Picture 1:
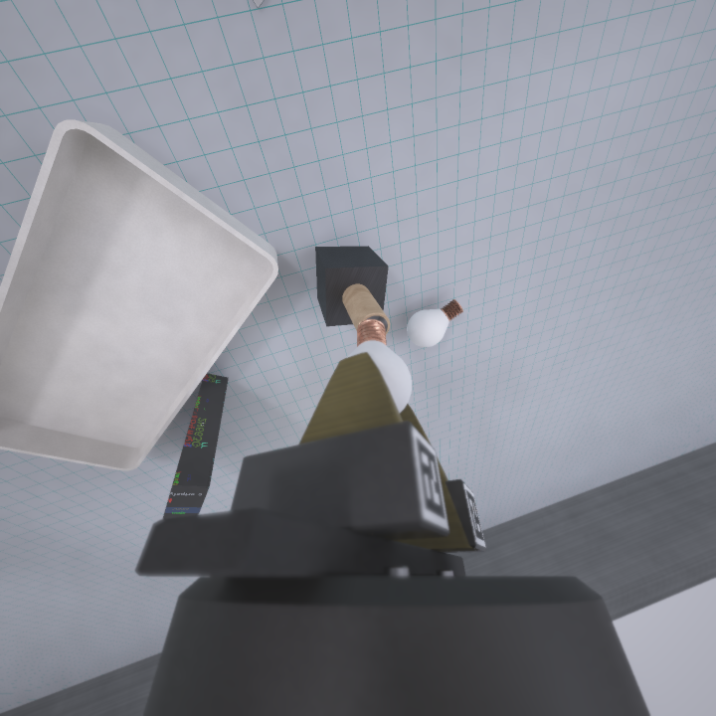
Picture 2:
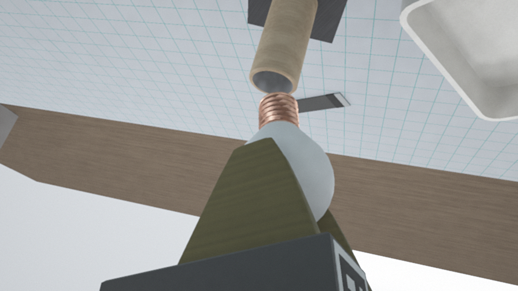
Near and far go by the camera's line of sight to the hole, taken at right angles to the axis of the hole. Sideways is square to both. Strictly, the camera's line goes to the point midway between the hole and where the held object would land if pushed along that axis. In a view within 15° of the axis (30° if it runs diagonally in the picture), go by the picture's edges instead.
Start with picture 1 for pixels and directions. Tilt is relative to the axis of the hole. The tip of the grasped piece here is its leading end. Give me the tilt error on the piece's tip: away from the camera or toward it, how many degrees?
Toward the camera, 7°
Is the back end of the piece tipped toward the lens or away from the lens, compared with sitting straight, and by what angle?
Away from the lens, 7°
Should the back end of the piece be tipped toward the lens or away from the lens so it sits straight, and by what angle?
Toward the lens, 7°
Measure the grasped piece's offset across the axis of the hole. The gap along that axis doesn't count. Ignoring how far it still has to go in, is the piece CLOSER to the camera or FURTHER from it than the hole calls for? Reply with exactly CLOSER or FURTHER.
CLOSER
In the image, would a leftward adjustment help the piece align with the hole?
No
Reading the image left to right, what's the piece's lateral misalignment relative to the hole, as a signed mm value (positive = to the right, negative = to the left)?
-1 mm
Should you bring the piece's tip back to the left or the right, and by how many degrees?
The left, 19°
